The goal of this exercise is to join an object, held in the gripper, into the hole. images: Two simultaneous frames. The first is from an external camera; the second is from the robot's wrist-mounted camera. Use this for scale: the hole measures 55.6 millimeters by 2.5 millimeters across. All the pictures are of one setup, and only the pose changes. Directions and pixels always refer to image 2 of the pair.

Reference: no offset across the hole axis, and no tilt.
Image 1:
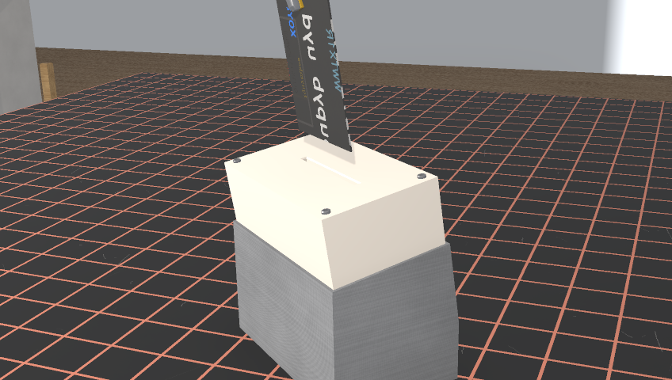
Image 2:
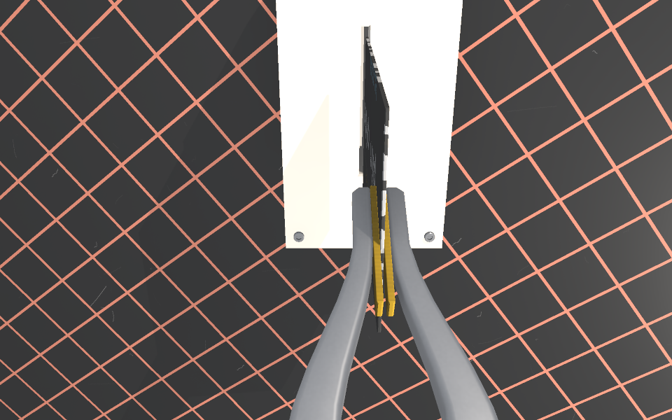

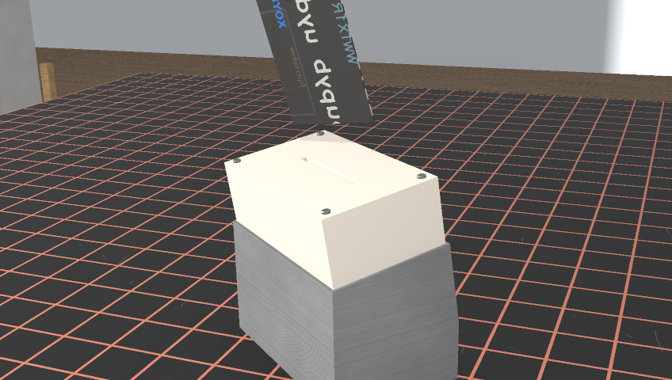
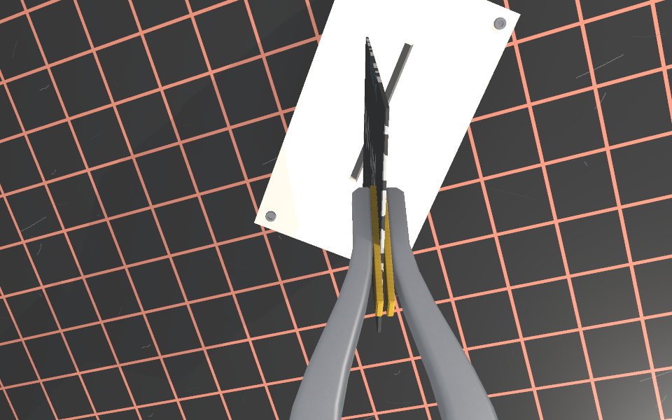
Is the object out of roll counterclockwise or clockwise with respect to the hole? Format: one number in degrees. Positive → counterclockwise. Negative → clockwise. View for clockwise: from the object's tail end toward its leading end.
21

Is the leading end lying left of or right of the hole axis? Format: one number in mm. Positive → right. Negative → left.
-5.3

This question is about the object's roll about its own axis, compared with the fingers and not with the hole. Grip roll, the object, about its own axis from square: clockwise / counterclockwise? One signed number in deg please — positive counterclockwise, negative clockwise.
0

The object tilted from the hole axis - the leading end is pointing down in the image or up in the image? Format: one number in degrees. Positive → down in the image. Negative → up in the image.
-7

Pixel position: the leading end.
[365, 117]
